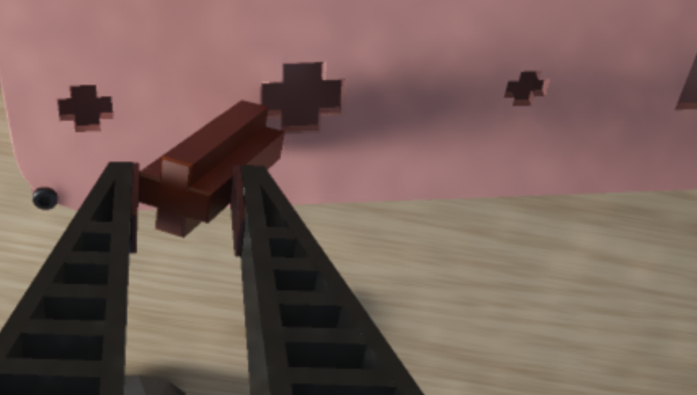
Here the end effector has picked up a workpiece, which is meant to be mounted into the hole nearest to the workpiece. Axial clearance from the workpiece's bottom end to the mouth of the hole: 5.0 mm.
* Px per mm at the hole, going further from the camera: 4.1
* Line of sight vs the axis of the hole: 34 degrees
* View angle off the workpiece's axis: 28 degrees

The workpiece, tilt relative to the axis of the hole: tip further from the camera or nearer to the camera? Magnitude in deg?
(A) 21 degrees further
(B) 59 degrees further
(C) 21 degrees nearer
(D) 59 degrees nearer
A

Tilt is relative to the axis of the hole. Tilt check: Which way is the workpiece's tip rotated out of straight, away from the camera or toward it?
The tip is rotated 21° away from the camera.
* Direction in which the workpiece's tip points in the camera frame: [0.48, -0.43, 0.77]
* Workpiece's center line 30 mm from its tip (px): (189, 184)

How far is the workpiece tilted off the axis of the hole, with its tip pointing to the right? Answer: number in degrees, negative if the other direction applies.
23
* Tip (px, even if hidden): (250, 135)

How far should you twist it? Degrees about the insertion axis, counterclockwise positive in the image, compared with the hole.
+5

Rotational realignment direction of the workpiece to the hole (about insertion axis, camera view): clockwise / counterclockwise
counterclockwise
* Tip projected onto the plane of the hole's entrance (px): (249, 122)
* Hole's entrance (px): (302, 99)

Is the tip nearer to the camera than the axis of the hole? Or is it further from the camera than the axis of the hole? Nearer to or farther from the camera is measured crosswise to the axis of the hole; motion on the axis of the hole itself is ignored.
Further

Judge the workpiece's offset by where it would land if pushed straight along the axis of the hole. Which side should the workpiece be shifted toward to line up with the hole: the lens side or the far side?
the lens side
